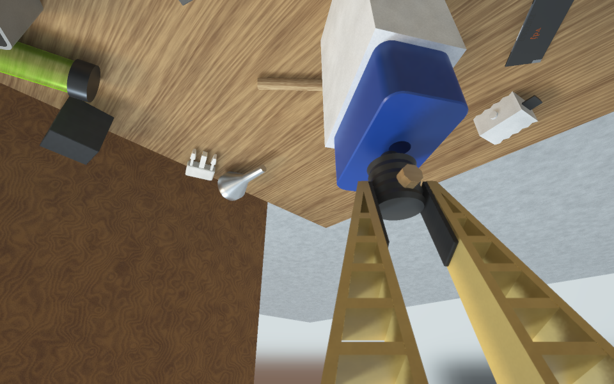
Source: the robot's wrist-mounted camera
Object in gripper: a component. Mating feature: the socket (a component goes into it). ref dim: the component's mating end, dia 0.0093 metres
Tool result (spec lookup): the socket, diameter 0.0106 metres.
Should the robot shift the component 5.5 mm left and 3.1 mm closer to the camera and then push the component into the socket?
No. That move goes the wrong way. Move the component 5.5 mm right and 3.1 mm closer to the camera. Then slide it straight in.
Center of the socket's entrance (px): [399, 148]
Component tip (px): [389, 156]
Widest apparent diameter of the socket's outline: 23 px
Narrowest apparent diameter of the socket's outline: 13 px
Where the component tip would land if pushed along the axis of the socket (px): [388, 154]
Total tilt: 0°
